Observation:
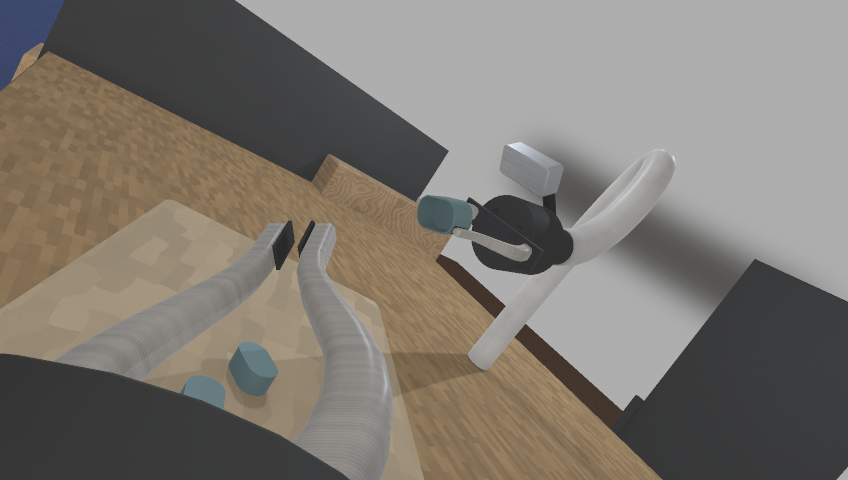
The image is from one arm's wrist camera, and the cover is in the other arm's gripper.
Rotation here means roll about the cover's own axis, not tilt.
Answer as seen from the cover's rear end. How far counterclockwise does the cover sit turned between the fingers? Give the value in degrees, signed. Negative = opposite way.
-18

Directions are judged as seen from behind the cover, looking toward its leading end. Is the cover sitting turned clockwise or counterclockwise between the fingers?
Clockwise

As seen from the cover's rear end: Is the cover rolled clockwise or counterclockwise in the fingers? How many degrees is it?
Clockwise, 18°

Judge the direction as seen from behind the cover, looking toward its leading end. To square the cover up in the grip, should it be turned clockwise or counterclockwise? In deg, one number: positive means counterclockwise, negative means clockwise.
18
